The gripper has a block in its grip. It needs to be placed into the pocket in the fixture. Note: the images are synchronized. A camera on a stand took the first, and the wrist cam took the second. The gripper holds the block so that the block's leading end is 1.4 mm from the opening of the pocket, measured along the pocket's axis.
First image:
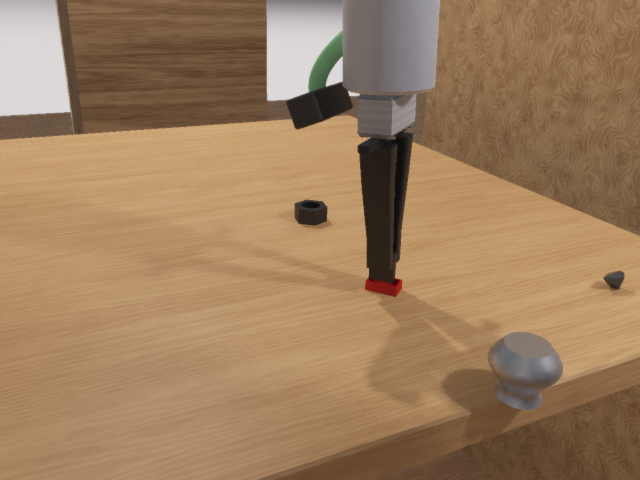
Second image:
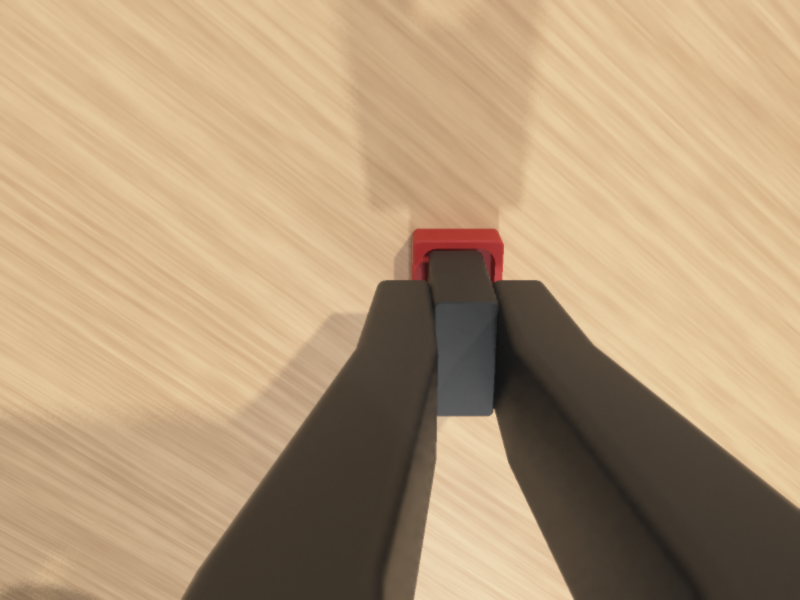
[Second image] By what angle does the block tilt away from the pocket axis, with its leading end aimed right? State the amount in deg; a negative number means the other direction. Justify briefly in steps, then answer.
Leading end at (454,301)
20 mm back along its center line: (461,345)
If it were straight, that would be at (461,345)
The difference has a component of 0.0 px left
At about 5.94 px/mm, that's 0.0 / 5.94 = 0.0 mm
Its tail end leans asin(0.0 / 20) = 0° that way
Answer: 0
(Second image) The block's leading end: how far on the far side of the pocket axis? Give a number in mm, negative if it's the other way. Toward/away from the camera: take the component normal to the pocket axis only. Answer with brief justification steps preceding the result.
The second image: leading end at (454,301), pocket at (456,308)
The first image: leading end at (381,278), pocket at (384,280)
Let g be the gap along the axis, d the offset away from the second image's camera, and s the offset to the right in the second image
s ≈ -0.3 mm
In the second image it looks -1.5 mm out along the axis: 0.39 g + 0.92 d = -1.5
In the first image it looks 1.2 mm out along the axis: 0.89 g - 0.05 d + 0.45 s = 1.2
Solving: g = 1.4 mm, d = -2.2 mm
Answer: -2.2
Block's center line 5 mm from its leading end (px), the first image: (382,273)
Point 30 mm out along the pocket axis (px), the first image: (386,247)
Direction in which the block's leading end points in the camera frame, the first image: [-0.03, 0.92, 0.40]
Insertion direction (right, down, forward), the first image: [-0.03, 0.92, 0.40]
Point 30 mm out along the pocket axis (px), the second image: (469,380)
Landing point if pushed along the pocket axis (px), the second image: (453,298)
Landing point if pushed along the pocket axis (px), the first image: (381,279)
